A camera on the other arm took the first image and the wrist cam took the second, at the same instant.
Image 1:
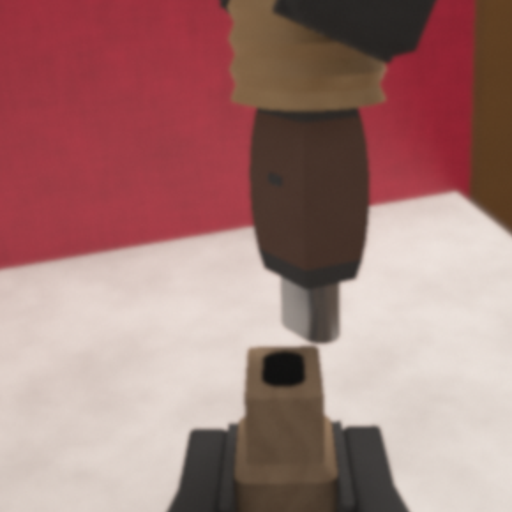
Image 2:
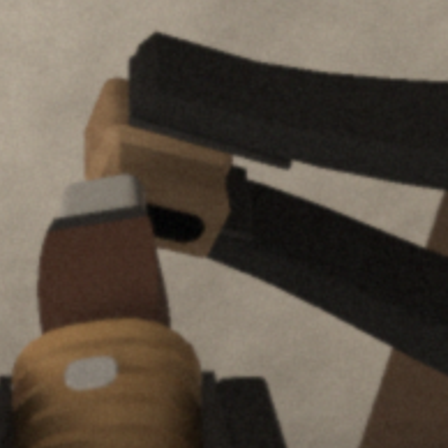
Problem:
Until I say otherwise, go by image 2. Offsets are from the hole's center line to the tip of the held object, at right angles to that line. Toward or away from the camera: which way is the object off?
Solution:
Toward the camera
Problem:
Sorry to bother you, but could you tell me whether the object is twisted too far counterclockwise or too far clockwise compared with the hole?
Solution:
Counterclockwise
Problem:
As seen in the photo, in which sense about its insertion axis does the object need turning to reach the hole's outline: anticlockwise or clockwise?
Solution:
clockwise
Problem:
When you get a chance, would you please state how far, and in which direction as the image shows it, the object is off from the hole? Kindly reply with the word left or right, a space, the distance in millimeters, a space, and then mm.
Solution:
left 7.8 mm
